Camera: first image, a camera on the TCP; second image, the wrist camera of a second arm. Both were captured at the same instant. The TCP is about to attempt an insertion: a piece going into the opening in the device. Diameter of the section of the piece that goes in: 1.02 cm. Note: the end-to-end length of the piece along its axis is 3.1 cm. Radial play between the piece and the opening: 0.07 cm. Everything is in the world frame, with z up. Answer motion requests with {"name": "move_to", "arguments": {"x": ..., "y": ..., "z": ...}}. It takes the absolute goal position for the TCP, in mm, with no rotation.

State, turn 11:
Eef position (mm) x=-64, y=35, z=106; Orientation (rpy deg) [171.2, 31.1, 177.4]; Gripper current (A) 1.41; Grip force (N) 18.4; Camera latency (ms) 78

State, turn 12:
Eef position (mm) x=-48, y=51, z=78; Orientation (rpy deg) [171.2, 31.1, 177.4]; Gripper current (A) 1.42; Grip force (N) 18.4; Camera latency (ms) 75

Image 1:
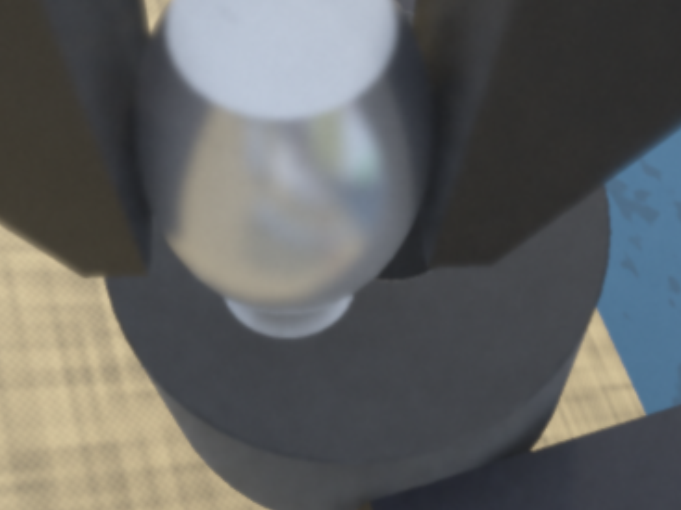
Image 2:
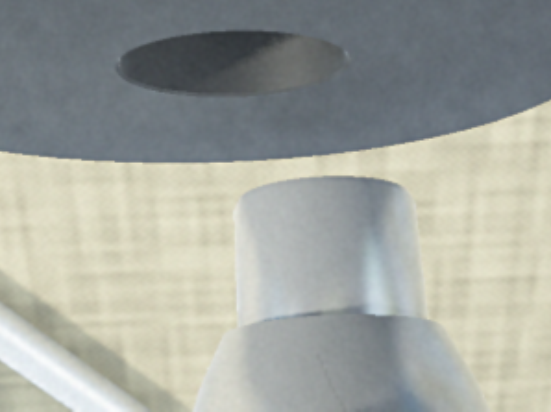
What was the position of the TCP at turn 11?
x=-64, y=35, z=106
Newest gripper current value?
1.42 A
